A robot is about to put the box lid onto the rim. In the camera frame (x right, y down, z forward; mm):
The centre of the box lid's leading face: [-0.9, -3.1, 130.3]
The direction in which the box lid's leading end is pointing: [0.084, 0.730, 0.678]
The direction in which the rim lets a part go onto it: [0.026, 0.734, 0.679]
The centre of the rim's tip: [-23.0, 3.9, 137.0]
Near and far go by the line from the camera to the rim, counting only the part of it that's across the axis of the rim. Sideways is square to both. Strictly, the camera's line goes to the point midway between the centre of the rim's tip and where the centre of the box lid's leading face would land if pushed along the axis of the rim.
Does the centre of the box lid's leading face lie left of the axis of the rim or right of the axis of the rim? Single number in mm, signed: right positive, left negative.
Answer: 22.1
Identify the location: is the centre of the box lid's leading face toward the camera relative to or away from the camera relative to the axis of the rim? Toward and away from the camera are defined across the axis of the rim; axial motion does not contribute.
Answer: toward
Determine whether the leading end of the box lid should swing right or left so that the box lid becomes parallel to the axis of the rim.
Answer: left
